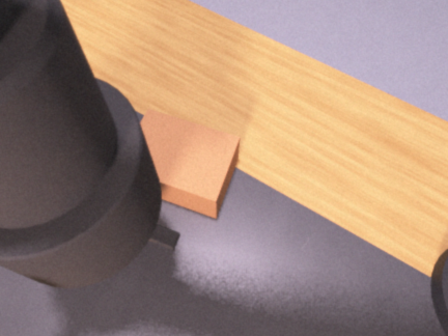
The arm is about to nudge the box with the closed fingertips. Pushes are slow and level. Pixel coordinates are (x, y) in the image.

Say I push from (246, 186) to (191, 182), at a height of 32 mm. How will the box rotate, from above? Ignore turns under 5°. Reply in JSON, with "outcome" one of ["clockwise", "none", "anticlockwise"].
{"outcome": "clockwise"}
